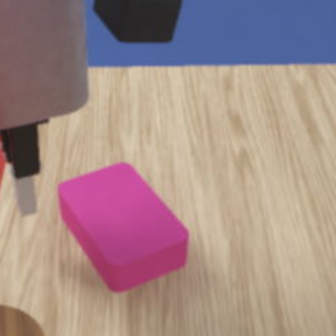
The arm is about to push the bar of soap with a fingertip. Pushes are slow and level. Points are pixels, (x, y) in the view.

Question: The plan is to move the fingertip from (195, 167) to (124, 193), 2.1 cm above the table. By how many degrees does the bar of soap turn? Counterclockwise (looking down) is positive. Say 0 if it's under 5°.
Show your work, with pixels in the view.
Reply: In the view, it goes mostly left.
The center of mass is at (120, 223). Projected to the push's height, it's at (120, 213).
The push's line passes above the center of mass.
Pushing left, above the center of mass, turns it counterclockwise.
Answer: 13
